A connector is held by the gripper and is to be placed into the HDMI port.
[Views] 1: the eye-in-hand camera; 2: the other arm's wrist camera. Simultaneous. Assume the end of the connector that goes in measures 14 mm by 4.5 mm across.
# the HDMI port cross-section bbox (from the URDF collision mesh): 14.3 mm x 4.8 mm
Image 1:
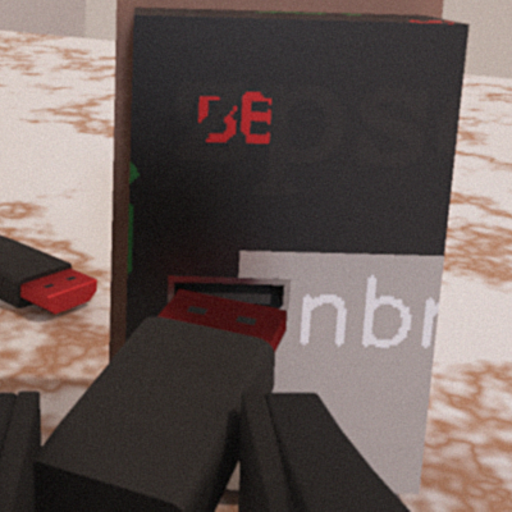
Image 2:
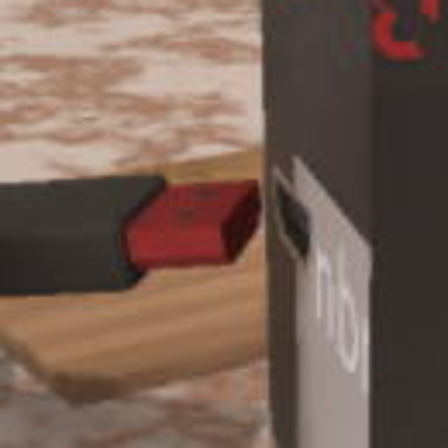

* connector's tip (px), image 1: [232, 314]
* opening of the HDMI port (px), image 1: [228, 300]
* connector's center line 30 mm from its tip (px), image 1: [132, 470]
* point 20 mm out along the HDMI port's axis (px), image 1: [248, 377]
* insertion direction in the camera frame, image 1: [0.00, -0.20, 0.98]
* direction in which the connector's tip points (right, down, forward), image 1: [0.41, -0.29, 0.87]
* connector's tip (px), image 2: [244, 224]
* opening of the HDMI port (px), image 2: [292, 221]
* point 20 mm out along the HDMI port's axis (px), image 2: [72, 238]
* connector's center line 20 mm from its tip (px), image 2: [38, 236]
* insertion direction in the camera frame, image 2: [0.96, -0.10, 0.27]
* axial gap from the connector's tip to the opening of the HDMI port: 4 mm
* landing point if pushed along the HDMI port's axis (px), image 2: [292, 220]
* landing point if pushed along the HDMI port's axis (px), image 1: [228, 299]

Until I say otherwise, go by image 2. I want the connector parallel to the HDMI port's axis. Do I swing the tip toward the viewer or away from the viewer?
away

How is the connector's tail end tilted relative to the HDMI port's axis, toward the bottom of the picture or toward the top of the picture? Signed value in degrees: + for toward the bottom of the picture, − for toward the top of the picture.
-1

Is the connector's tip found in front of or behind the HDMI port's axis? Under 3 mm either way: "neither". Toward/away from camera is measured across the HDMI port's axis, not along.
neither
